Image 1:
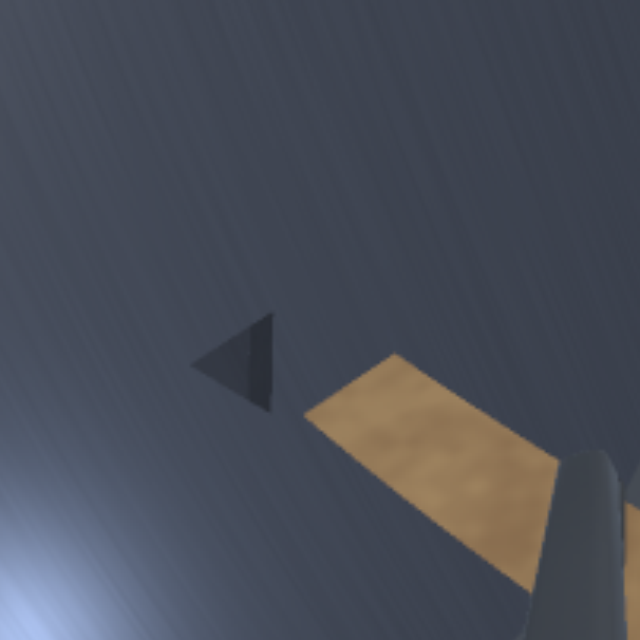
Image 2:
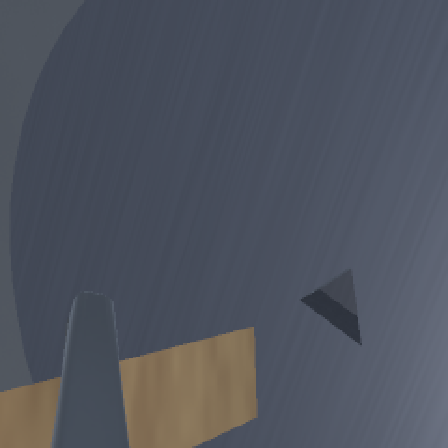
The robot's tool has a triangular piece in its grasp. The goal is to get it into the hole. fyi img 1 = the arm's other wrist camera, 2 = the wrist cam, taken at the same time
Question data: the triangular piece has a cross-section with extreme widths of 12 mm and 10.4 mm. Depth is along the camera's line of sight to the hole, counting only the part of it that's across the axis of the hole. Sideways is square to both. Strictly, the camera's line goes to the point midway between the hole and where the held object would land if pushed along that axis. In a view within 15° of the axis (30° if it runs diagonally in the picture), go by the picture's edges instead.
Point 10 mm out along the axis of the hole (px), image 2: (305, 321)
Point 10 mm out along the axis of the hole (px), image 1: (280, 379)
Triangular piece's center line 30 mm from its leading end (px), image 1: (559, 553)
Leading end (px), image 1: (359, 408)
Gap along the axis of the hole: 29 mm
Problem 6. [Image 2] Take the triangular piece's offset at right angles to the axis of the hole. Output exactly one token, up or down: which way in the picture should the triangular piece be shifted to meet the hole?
up
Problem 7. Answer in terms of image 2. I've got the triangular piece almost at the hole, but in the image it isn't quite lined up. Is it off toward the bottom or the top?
bottom
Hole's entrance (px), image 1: (245, 363)
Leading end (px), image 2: (234, 368)
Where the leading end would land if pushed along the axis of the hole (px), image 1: (240, 358)
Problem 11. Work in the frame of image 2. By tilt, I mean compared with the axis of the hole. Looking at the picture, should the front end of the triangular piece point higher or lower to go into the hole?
higher
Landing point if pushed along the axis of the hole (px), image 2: (336, 309)
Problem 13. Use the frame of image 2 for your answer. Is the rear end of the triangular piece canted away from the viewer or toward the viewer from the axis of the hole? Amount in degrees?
Toward, 14°
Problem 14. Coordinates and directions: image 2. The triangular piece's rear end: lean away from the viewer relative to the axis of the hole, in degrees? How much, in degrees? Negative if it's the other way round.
-14
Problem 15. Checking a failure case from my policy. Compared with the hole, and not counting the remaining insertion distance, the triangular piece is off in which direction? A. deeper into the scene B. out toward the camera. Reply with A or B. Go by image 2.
A
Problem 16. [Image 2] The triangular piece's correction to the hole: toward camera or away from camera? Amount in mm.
Toward camera, 1 mm.
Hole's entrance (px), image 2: (336, 303)
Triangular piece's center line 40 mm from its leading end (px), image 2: (52, 430)
